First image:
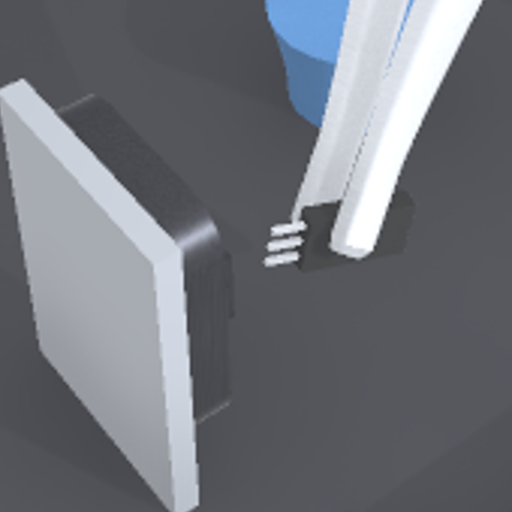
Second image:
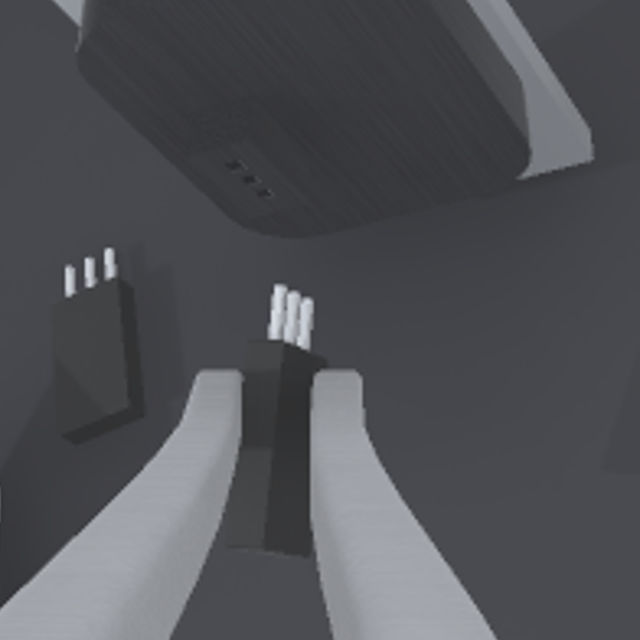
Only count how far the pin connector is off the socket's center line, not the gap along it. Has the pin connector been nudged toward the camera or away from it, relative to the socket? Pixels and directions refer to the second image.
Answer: Away from it
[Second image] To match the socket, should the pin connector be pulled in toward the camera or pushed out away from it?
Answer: Pulled in
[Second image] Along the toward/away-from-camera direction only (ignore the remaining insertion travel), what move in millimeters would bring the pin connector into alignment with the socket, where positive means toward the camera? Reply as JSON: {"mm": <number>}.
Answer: {"mm": 3}
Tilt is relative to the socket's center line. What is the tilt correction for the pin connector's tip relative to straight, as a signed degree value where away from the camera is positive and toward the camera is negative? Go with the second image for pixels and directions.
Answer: +17°
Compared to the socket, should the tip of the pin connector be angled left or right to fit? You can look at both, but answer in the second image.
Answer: Left.
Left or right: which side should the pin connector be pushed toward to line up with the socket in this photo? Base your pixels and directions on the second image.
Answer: left
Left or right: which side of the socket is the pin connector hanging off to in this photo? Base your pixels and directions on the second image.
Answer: right
